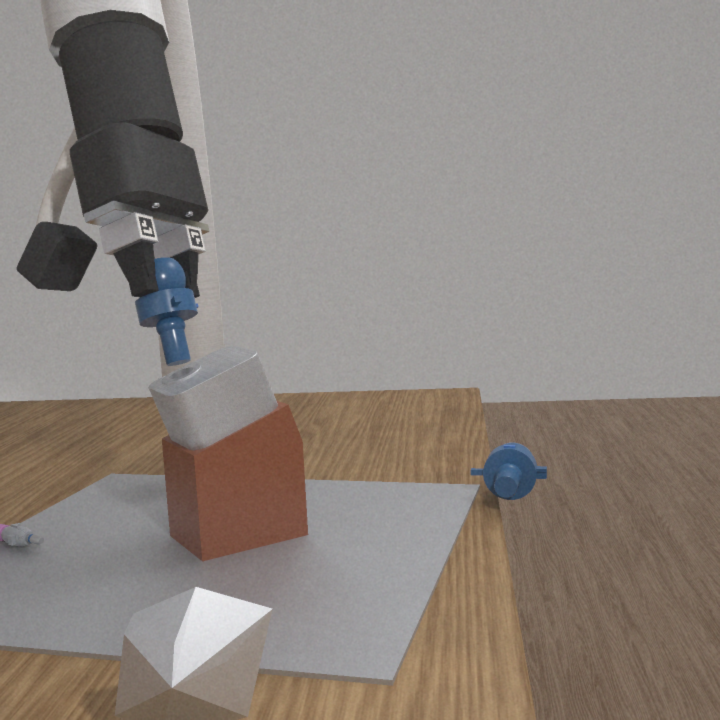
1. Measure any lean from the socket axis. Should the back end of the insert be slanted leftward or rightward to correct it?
It should be slanted leftward.
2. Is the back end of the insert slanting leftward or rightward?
It slants rightward.
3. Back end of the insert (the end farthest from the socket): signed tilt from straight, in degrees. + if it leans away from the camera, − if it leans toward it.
24°
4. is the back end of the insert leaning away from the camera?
yes
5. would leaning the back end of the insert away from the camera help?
no
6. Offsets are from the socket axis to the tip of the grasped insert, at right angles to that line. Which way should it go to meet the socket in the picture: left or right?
Left
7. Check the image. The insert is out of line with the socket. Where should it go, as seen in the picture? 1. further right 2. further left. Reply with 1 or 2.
2
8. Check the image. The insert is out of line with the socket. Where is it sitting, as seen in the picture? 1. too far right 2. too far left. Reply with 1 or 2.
1
